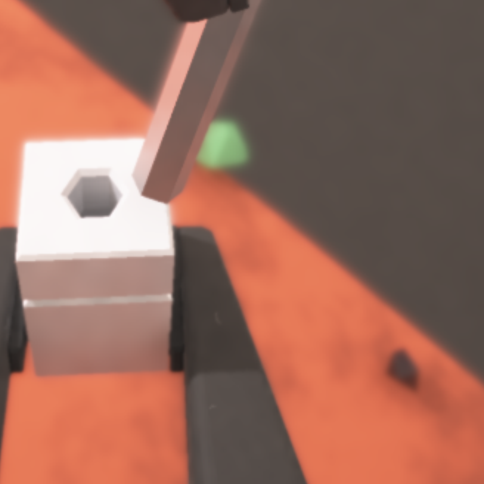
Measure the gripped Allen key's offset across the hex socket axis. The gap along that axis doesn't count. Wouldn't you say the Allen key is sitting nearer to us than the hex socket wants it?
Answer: Yes
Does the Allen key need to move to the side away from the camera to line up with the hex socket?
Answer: Yes
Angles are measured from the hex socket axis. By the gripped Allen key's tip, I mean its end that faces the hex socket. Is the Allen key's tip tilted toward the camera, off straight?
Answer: Yes.
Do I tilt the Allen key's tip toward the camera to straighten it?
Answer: No.
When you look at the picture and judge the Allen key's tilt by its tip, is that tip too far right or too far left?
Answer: The tip is too far left.
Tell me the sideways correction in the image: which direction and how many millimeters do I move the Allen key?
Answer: Left, 5.8 mm
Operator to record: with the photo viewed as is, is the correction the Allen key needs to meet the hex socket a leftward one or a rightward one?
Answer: Leftward
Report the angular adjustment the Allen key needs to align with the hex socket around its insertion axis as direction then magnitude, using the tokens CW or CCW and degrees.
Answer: CCW 13
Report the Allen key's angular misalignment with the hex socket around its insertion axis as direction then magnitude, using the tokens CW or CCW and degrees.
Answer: CW 13
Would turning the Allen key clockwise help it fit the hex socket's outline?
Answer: No.
